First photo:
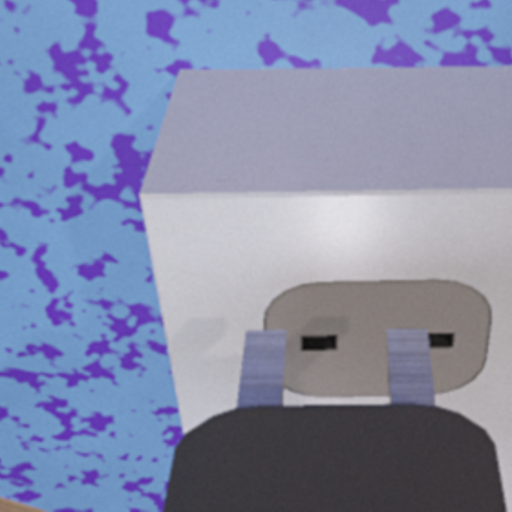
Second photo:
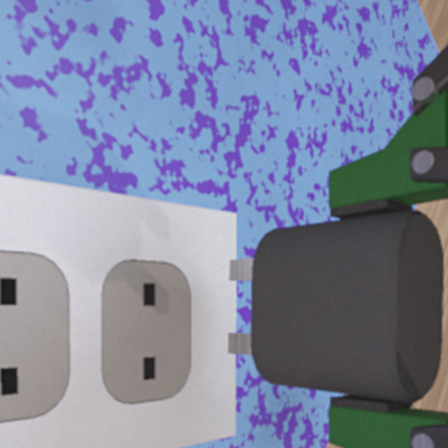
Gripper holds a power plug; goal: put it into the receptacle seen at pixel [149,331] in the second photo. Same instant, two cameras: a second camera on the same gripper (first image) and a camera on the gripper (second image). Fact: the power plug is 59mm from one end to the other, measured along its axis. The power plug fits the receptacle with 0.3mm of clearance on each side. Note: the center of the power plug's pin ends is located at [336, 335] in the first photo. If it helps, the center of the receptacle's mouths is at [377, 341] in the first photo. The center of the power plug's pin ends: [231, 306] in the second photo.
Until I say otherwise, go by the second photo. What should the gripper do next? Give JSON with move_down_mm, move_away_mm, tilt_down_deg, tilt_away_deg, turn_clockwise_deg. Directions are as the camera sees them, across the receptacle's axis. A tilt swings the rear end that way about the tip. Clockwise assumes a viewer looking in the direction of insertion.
{"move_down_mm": 8.0, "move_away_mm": -21.0, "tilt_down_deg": 0, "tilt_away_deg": 0, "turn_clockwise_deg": -1}
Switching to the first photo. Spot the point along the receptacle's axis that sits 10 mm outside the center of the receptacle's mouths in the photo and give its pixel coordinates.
[380, 394]
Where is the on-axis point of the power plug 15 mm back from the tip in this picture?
[336, 432]
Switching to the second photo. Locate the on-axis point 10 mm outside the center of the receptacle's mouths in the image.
[171, 332]
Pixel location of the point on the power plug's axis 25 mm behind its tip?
[298, 306]
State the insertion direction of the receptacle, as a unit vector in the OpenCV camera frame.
[-0.67, -0.03, 0.74]
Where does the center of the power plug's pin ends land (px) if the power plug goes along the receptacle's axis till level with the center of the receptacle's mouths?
[201, 306]
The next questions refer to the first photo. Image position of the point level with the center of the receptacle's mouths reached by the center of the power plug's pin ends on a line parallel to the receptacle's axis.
[337, 264]
